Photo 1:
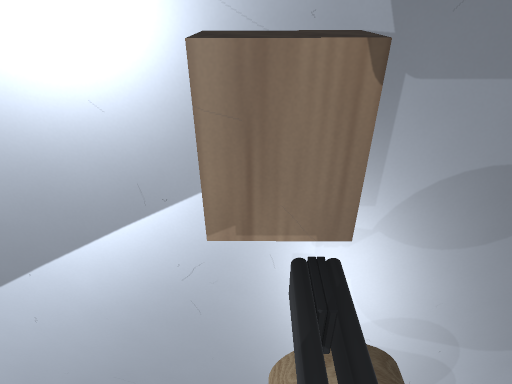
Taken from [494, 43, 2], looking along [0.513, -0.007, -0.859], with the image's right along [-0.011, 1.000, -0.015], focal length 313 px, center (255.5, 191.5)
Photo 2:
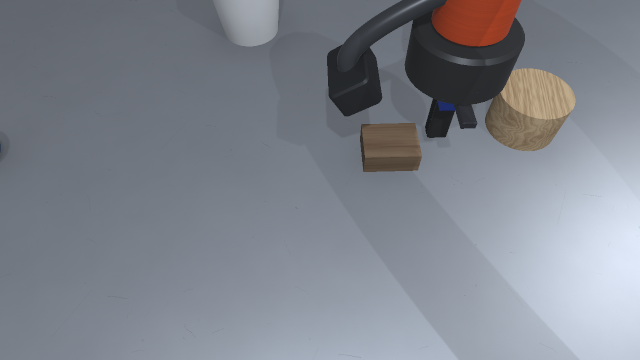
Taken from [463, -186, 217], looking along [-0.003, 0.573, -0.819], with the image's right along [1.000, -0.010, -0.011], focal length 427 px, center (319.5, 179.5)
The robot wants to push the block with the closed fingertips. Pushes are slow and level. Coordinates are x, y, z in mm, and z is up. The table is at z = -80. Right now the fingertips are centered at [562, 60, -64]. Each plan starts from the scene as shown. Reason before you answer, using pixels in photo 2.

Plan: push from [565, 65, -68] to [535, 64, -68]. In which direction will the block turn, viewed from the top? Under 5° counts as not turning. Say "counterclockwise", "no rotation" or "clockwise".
Center of mass: [389, 147]
Path: [436, 130] to [402, 131]
Looking along the push, its line passes 15 mm right of the center of mass.
Pushing on the right turns it counterclockwise.
Answer: counterclockwise

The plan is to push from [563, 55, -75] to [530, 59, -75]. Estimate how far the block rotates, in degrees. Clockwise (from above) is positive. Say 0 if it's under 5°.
Center of mass: [389, 147]
Path: [434, 144] to [396, 141]
Looking along the push, its line passes 12 mm right of the center of mass.
Pushing on the right turns it counterclockwise.
Answer: -16

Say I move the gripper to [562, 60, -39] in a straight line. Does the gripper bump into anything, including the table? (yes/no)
Path of the gripper's tip: [435, 132] to [441, 111]
Height above the table: 16 mm to 41 mm
Nothing is in the way.
Answer: no
